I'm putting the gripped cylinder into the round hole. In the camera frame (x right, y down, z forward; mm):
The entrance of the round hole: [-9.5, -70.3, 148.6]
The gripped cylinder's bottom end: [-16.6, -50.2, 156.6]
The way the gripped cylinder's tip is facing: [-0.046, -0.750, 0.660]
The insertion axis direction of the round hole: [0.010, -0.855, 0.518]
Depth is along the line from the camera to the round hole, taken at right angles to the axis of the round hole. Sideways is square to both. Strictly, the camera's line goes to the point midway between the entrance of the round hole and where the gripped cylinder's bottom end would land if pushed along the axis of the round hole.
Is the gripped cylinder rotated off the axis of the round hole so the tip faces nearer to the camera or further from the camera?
further
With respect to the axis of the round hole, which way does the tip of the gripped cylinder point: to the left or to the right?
left
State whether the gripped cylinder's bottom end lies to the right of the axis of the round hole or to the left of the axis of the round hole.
left
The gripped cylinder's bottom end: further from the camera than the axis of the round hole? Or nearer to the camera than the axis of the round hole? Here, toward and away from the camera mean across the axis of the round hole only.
further
